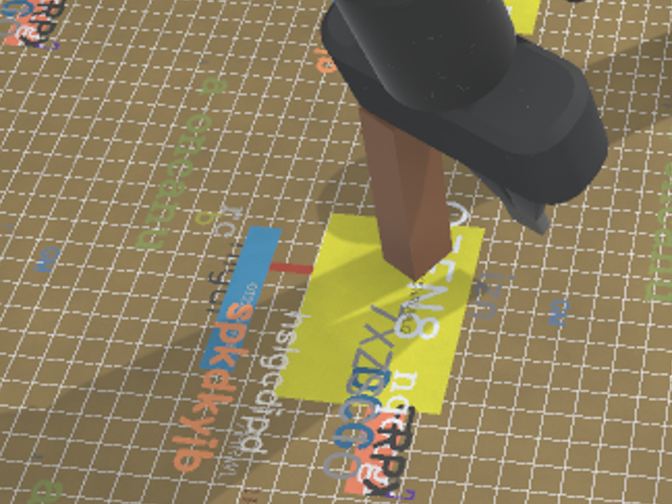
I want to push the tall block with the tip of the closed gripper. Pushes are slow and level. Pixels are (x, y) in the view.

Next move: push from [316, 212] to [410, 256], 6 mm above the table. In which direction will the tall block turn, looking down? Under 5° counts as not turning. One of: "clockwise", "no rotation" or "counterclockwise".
counterclockwise
